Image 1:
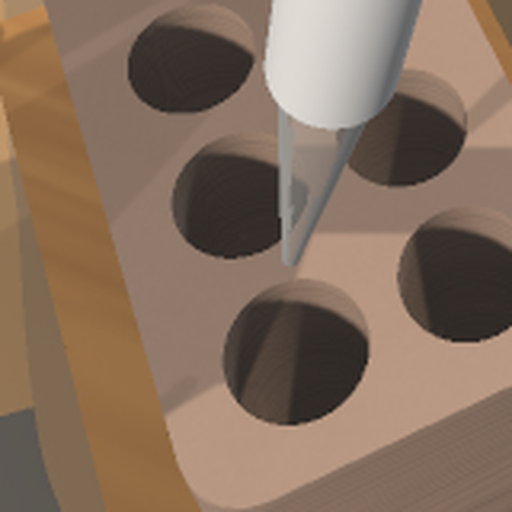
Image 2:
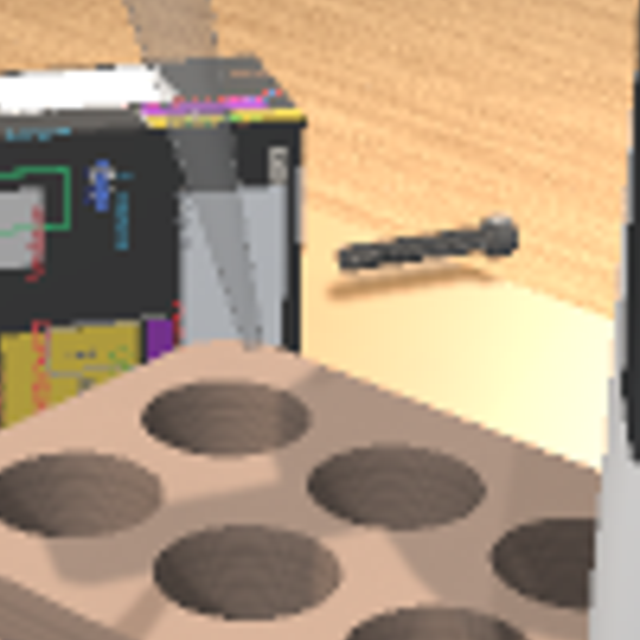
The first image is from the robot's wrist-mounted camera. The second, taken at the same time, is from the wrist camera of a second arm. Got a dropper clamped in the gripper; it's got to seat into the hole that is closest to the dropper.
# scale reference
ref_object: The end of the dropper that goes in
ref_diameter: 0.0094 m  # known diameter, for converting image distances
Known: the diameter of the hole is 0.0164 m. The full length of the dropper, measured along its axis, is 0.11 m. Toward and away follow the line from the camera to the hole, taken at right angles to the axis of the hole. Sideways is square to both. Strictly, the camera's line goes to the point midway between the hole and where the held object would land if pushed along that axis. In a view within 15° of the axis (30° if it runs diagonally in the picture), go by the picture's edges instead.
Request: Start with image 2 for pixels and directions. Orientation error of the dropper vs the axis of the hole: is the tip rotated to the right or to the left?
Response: right
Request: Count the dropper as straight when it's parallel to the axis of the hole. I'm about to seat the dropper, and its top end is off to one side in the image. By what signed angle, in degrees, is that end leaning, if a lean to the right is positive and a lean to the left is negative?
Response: -13°
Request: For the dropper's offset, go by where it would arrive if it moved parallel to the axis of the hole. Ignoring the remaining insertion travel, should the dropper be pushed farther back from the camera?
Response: Yes.
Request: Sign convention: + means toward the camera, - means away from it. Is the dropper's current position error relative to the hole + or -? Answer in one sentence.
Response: The error is +.
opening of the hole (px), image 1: (296, 349)
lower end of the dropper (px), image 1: (290, 258)
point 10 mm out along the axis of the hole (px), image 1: (284, 312)
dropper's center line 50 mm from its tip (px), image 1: (335, 54)
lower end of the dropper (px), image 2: (253, 346)
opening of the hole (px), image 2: (226, 417)
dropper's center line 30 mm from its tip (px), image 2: (179, 45)
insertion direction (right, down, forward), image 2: [-0.04, 0.90, 0.44]
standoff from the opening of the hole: 10.1 mm
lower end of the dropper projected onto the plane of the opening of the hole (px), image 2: (252, 443)
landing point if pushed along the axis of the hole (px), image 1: (302, 297)
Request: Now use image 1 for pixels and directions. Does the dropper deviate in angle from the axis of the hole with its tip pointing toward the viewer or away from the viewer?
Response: away
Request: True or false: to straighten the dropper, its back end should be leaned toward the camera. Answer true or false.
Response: false
